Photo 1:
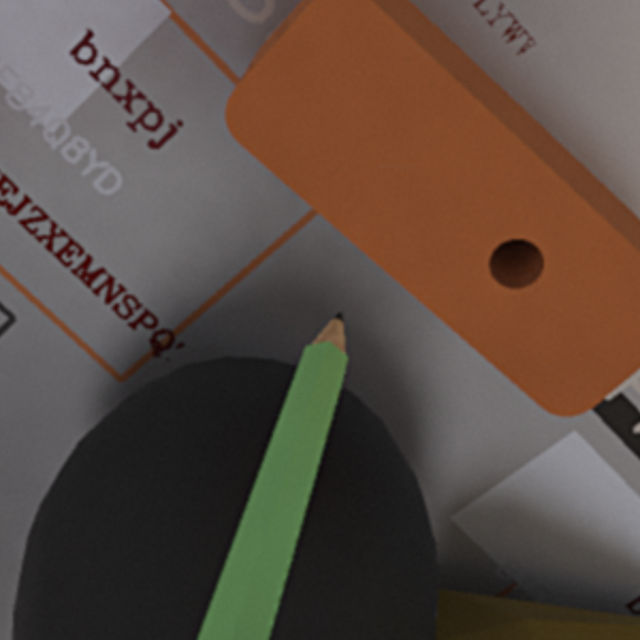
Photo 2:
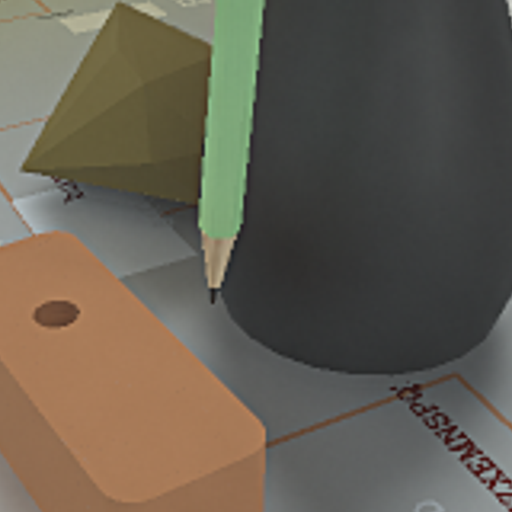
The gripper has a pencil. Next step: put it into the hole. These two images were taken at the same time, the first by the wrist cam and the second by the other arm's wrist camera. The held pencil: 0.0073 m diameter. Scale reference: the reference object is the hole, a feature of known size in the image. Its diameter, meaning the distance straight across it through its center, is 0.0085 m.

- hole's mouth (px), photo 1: [516, 264]
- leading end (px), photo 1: [340, 314]
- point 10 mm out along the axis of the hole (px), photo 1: [522, 290]
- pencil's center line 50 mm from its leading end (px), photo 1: [281, 494]
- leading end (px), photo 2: [212, 303]
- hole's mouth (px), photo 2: [56, 313]
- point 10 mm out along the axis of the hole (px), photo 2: [51, 268]
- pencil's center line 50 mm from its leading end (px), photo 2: [235, 52]
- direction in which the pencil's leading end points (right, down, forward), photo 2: [-0.07, 0.75, 0.65]
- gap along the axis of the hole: 1.3 mm
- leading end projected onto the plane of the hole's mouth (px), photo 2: [212, 308]
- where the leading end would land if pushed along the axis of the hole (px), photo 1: [340, 310]
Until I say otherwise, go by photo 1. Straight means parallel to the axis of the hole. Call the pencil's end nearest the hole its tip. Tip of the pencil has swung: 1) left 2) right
2
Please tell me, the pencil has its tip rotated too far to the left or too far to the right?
Too far to the right.
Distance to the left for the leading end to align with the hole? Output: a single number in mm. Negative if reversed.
-27.8
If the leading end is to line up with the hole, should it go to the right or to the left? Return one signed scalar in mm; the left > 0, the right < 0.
-27.8
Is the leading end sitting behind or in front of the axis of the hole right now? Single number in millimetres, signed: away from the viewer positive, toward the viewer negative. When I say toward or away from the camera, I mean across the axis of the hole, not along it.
+7.3
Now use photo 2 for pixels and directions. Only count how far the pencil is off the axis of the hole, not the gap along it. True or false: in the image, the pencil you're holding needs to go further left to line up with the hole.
True
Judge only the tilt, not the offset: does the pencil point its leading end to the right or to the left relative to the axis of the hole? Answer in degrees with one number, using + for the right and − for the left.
-4
